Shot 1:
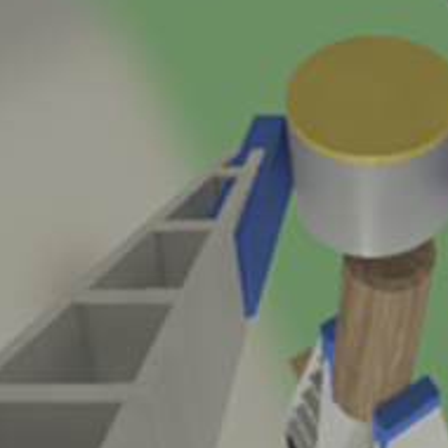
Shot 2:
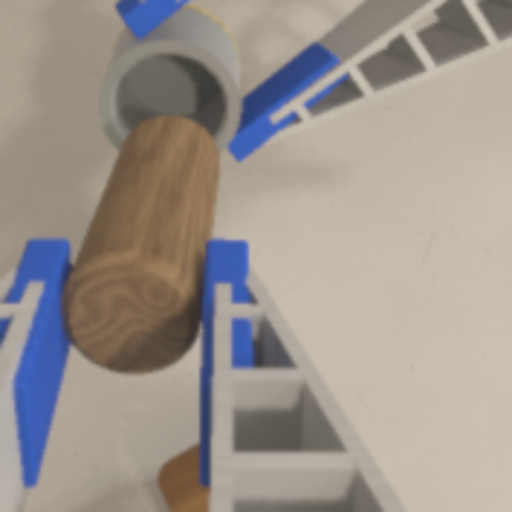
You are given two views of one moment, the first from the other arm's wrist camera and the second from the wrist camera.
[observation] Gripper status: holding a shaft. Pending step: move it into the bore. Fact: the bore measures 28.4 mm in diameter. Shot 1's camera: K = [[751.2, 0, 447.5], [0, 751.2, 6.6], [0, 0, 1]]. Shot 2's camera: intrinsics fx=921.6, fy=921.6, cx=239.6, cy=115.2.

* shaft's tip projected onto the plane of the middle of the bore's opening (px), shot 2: x=175, y=120
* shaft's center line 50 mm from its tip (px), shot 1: x=375, y=352
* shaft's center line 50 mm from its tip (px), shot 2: x=144, y=263
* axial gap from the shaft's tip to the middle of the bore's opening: 22 mm
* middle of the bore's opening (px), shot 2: x=169, y=108
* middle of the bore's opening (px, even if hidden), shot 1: x=375, y=188
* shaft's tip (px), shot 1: x=391, y=245
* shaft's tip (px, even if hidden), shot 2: x=170, y=159
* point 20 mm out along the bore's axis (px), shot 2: x=164, y=141
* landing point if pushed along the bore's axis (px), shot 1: x=391, y=186

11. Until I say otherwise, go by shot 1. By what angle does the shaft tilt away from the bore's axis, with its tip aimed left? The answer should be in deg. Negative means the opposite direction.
-4.9

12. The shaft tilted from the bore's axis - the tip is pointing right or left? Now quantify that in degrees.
right, 4.9 degrees
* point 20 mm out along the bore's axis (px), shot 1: x=376, y=241

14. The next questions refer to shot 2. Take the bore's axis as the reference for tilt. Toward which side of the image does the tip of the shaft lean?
Right
